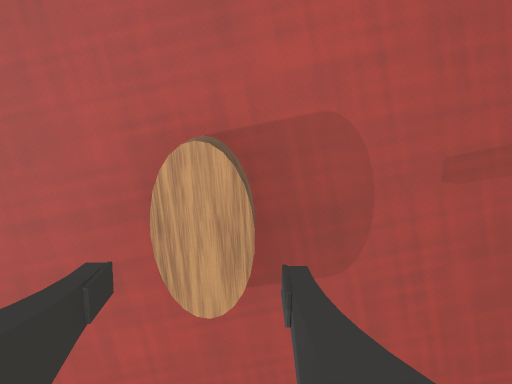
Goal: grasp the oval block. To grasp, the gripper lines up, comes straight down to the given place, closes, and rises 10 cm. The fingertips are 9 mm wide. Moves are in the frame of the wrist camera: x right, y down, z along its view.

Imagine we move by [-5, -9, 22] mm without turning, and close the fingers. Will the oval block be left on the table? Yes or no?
Yes

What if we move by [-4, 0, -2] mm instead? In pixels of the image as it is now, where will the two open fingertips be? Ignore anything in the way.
[97, 277] and [268, 280]

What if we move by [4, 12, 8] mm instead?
[137, 314] and [295, 316]

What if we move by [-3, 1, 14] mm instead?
[120, 270] and [269, 272]

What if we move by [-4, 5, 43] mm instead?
[140, 266] and [262, 268]
